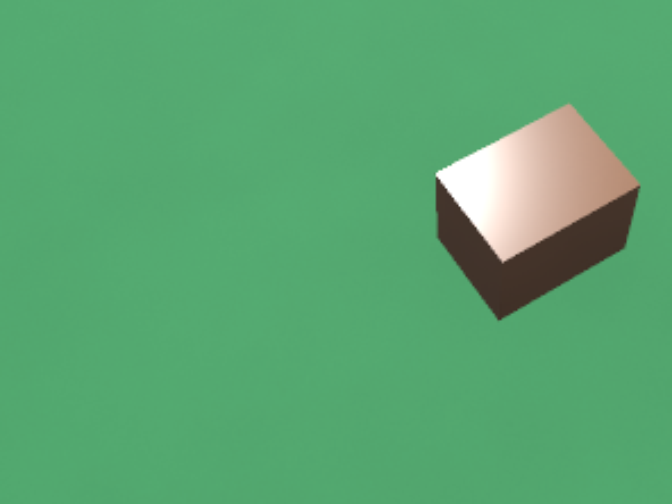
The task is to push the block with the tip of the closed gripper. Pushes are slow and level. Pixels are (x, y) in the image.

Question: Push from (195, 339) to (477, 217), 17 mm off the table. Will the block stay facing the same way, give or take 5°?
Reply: Yes.
